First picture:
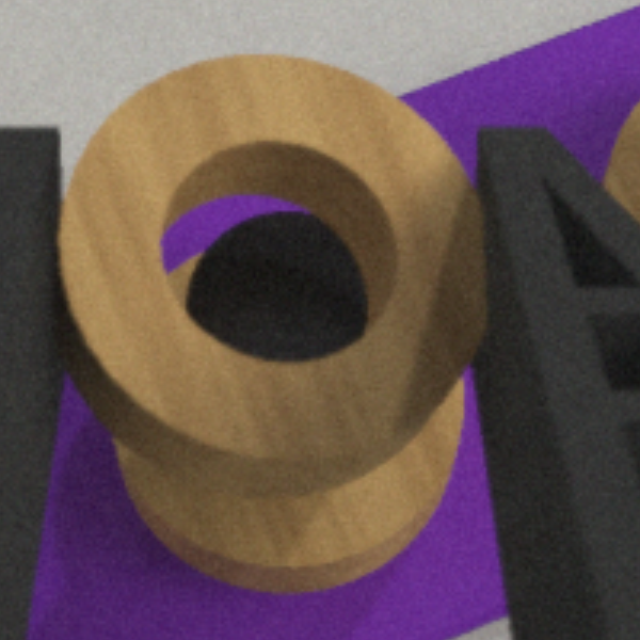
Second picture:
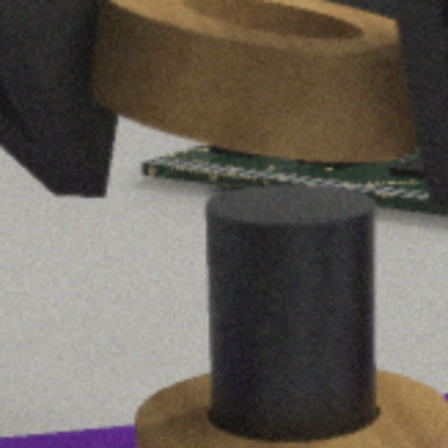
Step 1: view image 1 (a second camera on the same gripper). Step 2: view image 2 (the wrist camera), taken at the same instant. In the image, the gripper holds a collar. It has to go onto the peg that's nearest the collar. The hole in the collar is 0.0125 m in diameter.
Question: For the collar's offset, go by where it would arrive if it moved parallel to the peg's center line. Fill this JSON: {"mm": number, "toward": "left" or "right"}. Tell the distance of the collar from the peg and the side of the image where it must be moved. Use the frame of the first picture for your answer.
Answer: {"mm": 1.8, "toward": "right"}

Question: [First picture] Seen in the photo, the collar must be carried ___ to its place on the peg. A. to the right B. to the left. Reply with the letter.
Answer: A

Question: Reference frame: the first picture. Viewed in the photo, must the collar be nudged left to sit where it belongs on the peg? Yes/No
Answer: No

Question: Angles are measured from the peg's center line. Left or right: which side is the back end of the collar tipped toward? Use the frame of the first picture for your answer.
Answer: Right

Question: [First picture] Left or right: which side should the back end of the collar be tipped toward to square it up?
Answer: Left

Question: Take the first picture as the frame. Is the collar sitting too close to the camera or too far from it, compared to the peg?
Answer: Too close
